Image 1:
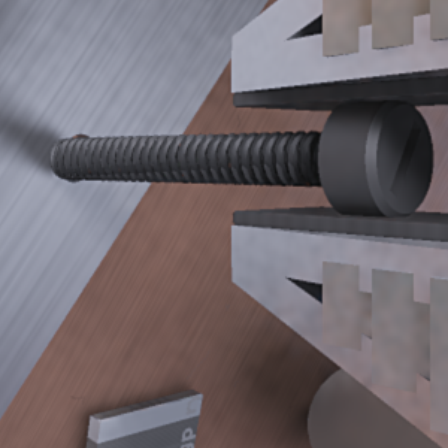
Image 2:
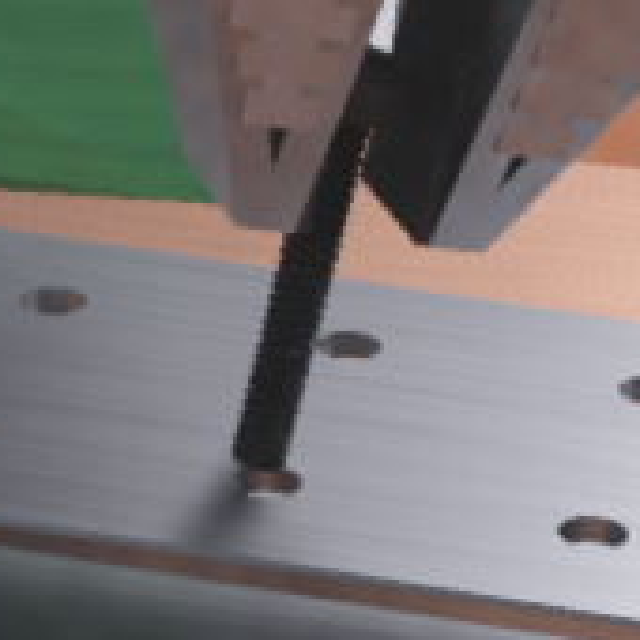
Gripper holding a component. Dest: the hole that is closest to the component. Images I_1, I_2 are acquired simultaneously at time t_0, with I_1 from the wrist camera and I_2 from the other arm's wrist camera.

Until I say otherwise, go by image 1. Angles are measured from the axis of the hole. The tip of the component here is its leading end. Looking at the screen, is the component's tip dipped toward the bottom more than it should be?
Yes
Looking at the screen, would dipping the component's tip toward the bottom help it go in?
No
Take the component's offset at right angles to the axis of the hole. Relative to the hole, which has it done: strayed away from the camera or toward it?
toward
